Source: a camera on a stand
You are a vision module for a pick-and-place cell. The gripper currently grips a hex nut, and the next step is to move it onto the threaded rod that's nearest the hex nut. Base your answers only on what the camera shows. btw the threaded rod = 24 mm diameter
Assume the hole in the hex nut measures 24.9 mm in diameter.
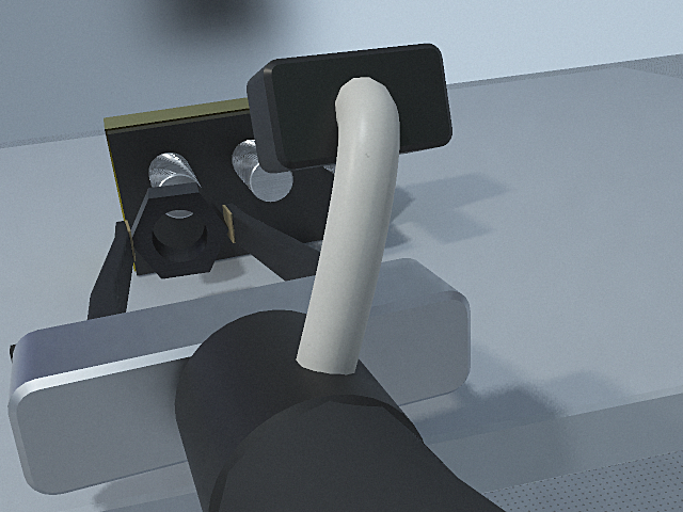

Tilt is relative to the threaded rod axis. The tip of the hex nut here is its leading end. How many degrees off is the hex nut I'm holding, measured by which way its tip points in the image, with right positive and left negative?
4°
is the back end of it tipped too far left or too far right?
left
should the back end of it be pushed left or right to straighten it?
right
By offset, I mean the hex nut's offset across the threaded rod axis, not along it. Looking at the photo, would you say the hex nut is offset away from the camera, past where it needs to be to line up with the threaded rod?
Yes
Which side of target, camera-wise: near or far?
Far.
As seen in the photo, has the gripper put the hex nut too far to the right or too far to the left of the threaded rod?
It has put it too far to the left.
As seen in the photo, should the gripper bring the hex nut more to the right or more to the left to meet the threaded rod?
It should bring it more to the right.
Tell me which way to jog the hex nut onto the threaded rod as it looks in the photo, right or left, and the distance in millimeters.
Right, 5.5 millimeters
